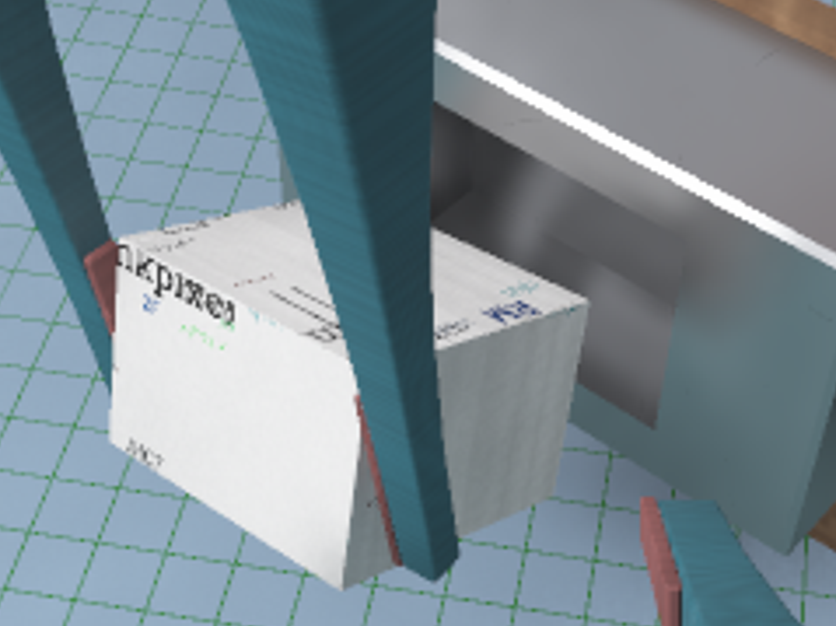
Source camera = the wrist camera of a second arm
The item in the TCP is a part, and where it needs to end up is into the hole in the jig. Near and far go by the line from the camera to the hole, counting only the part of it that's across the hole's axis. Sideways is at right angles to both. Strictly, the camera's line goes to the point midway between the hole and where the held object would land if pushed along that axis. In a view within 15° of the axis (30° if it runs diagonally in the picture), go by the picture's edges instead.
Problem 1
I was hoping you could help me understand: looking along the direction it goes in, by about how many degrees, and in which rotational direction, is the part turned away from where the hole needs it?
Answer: 10° counterclockwise
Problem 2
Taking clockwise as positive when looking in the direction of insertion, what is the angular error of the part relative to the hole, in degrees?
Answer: -10°
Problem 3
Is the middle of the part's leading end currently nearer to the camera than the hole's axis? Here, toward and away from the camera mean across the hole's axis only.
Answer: no
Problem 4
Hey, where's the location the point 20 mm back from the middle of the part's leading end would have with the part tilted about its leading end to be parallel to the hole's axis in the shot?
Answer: (337, 434)
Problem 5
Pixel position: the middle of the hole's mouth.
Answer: (518, 252)
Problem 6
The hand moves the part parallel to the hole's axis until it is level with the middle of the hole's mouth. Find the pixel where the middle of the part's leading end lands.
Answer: (514, 283)
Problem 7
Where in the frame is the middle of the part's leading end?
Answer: (448, 339)
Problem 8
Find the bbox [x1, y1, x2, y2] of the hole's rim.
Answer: [375, 68, 687, 430]
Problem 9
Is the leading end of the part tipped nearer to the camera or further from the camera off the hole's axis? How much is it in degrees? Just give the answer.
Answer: 15° further
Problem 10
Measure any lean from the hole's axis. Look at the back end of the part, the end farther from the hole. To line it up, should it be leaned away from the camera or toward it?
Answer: Away
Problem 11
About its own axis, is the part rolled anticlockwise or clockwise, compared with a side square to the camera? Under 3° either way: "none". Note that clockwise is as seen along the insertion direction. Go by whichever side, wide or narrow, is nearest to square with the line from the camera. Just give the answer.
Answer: clockwise
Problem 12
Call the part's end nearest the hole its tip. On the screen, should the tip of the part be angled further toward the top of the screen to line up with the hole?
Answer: Yes
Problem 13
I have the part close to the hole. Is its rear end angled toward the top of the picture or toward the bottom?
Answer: Top
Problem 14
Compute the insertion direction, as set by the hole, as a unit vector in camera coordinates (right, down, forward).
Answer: [0.62, -0.58, 0.52]
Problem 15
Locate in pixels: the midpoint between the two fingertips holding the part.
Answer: (277, 480)
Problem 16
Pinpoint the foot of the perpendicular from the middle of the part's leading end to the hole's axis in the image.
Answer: (451, 309)
